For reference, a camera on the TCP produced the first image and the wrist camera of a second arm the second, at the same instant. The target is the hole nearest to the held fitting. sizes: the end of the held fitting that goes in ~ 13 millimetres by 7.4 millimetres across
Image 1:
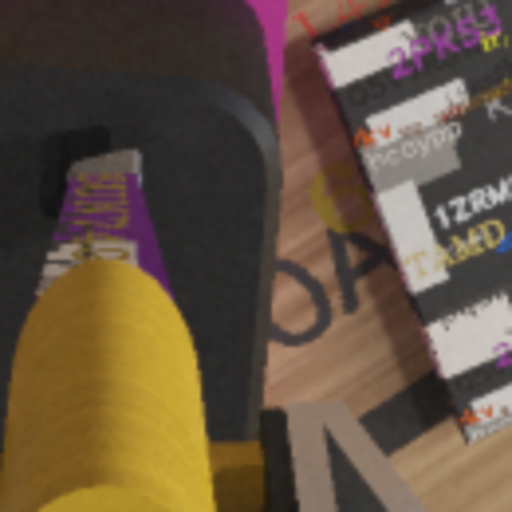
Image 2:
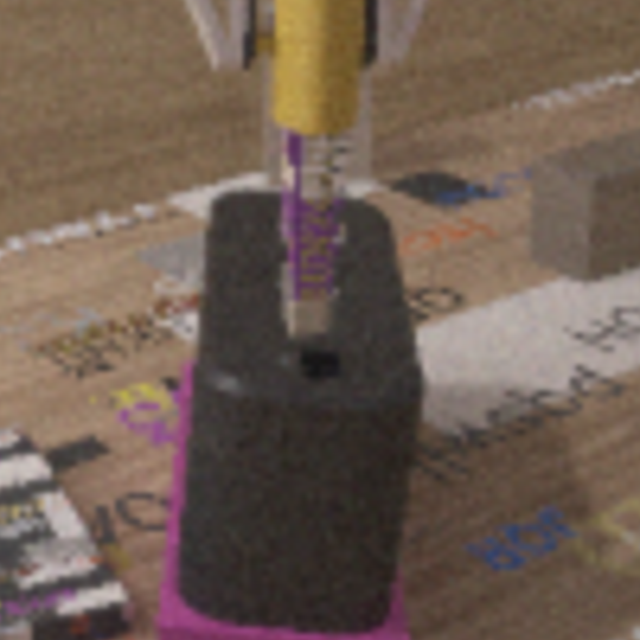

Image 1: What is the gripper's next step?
Swing the held fitting's rear end 5° left, pivoting on its tip. Roll it 3° clockwise, as seen from its rear end. Move the held fitting 4 mm left and 2 mm away from the camera. Then push it straight in.
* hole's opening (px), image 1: (74, 177)
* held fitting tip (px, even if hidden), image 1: (104, 201)
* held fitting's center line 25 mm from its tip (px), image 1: (105, 317)
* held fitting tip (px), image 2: (306, 323)
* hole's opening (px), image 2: (322, 364)
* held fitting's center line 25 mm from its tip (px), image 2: (311, 194)
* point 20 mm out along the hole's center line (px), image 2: (335, 266)
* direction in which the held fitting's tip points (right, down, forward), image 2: [0.00, 0.95, 0.31]
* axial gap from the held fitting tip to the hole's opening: 9 mm
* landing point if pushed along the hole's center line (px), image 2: (301, 364)
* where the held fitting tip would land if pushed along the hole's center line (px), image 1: (110, 172)
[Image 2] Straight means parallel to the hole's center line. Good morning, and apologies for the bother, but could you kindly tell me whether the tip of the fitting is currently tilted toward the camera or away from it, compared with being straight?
Toward
